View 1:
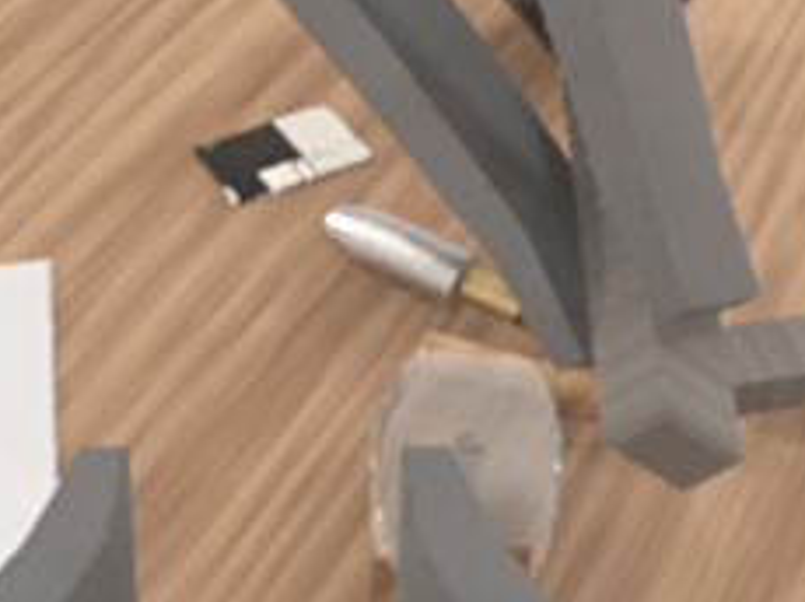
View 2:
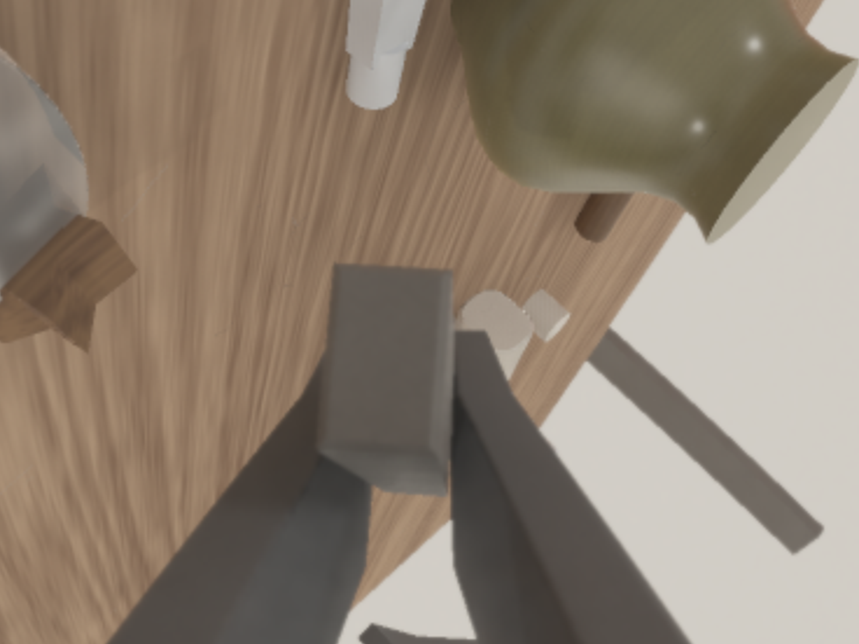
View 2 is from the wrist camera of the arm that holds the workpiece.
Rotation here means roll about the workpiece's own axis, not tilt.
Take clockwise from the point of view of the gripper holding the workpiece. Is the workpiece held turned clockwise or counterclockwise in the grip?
clockwise
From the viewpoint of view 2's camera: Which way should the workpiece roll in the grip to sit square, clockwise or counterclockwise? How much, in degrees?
4.2° counterclockwise
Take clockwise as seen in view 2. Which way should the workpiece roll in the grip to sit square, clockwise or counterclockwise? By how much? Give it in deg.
4.2° counterclockwise
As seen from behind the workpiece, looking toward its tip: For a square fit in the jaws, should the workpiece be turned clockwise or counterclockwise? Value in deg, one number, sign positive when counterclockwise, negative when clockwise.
+4.2
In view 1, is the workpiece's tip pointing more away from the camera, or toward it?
toward
